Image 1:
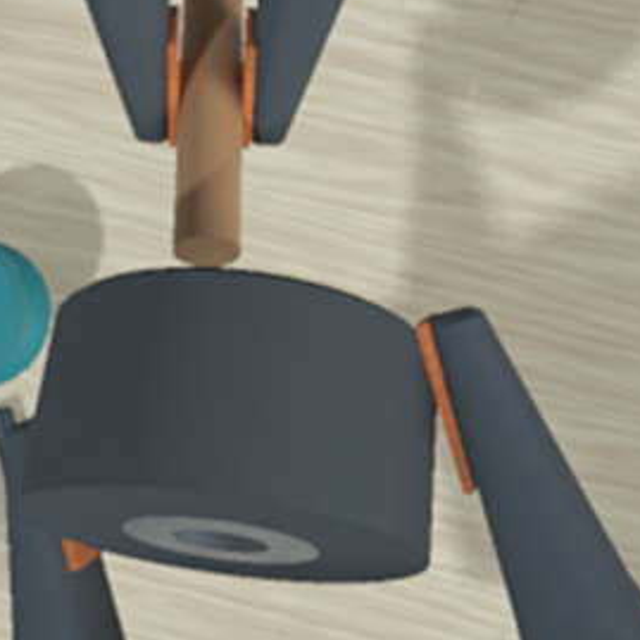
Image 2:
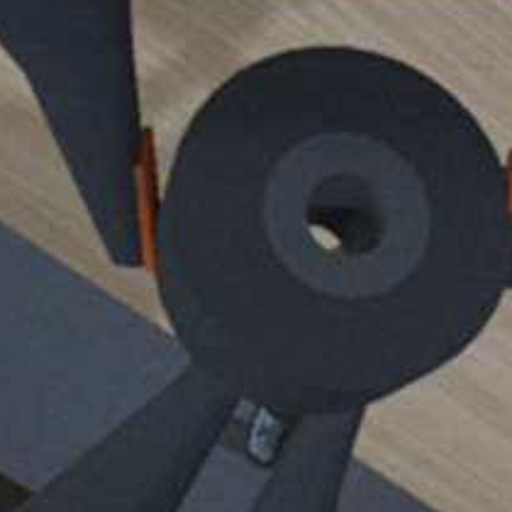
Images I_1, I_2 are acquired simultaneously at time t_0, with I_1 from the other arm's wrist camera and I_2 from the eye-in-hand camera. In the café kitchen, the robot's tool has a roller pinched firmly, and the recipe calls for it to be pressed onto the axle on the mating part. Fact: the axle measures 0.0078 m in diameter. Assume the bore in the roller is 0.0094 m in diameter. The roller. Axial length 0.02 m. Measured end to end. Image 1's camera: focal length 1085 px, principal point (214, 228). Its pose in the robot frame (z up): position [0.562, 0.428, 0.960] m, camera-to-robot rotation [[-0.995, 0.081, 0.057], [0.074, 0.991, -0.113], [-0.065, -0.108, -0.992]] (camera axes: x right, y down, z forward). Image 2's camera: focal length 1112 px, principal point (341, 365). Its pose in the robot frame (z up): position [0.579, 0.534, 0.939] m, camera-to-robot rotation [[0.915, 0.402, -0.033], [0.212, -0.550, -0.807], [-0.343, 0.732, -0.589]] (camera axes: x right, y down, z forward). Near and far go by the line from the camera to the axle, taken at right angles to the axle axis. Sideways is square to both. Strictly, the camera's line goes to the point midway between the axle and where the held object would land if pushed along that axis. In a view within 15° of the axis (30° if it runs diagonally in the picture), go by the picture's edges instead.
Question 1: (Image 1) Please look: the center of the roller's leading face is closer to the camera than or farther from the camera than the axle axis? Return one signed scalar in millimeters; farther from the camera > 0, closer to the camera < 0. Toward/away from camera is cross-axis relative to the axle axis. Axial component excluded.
-6.4
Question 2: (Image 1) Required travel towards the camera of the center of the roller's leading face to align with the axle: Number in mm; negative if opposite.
-6.4
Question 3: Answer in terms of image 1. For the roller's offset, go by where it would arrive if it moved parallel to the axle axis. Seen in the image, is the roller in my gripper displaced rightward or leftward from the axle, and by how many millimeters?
Rightward, 4.3 mm
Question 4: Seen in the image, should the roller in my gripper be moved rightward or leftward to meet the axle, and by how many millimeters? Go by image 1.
Leftward, 4.3 mm
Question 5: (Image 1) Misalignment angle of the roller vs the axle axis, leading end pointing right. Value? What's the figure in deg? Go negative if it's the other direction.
6
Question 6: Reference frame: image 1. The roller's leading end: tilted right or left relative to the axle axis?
right
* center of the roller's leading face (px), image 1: (245, 344)
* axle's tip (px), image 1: (206, 252)
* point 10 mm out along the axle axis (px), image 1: (204, 335)
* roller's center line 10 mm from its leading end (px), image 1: (232, 440)
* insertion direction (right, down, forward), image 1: [0.02, -0.89, 0.46]
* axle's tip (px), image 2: (348, 270)
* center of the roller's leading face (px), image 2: (309, 262)
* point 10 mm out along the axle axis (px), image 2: (359, 246)
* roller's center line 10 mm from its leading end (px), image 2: (327, 239)
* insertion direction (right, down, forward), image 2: [-0.13, 0.22, 0.97]
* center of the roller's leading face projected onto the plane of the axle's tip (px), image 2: (299, 292)
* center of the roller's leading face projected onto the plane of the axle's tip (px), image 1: (245, 226)
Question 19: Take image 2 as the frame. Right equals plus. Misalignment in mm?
-5.1 mm
